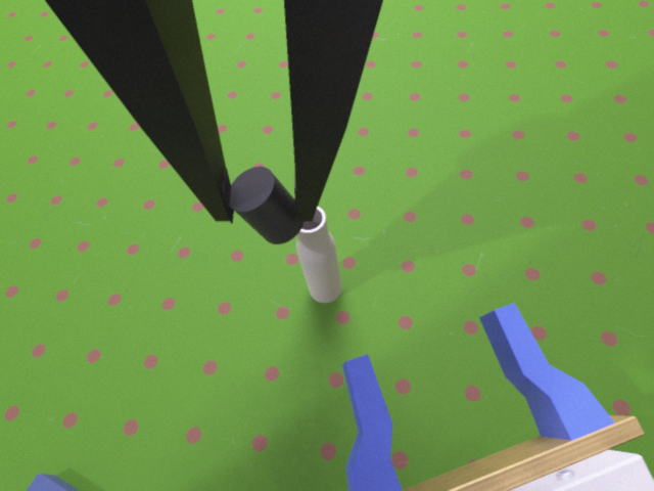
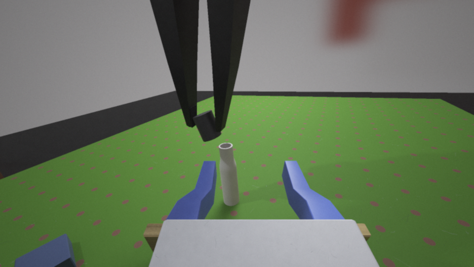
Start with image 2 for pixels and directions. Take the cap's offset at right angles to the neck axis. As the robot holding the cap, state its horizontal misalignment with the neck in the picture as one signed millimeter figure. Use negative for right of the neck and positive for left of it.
+13 mm
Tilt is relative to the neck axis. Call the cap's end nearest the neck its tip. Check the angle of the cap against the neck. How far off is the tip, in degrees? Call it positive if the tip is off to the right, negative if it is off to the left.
+16°
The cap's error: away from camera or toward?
Toward the camera.
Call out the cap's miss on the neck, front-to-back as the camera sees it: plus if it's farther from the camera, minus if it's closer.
-6 mm
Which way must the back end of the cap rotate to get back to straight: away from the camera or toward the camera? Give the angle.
Toward the camera, 9°
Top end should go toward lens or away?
toward
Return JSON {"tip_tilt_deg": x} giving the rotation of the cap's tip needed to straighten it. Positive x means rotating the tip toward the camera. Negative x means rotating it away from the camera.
{"tip_tilt_deg": -9}
